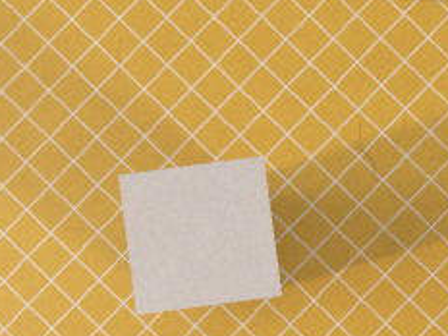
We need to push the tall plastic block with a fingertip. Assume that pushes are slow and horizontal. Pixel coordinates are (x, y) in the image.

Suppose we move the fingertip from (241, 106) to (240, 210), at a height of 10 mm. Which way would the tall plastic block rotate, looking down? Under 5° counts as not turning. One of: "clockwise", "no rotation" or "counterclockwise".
clockwise
